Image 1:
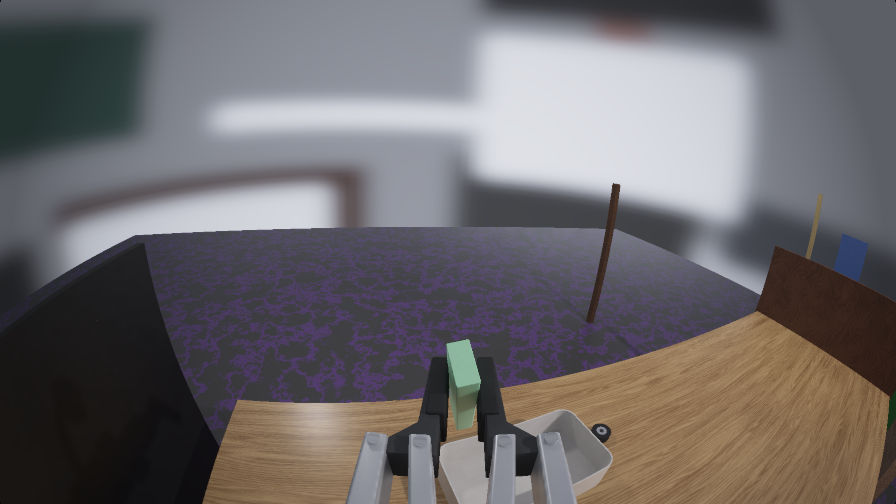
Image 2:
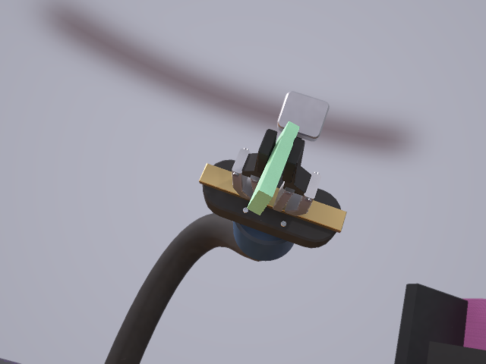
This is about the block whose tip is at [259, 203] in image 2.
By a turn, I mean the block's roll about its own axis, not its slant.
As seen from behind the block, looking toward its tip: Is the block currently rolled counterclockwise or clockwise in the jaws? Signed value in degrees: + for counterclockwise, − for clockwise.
13
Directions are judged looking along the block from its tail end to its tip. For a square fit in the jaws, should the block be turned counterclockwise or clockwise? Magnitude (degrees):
13 degrees clockwise
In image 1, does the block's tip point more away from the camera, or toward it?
Away
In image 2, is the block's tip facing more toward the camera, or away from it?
Toward
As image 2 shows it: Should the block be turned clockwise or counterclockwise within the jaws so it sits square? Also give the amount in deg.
13 degrees counterclockwise
